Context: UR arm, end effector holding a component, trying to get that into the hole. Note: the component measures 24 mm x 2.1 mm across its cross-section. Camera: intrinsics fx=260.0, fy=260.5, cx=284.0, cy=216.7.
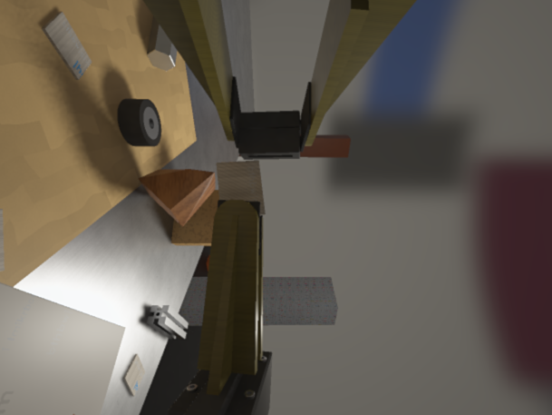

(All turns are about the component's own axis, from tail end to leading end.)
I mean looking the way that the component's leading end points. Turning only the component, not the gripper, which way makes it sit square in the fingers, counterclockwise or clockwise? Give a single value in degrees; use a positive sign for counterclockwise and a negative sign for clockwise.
16.0
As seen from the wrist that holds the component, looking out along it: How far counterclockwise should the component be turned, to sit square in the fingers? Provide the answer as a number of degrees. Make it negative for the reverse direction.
16.0
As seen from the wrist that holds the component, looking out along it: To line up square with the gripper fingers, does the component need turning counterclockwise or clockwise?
Counterclockwise
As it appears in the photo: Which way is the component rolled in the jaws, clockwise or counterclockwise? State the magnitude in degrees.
16.0 deg clockwise
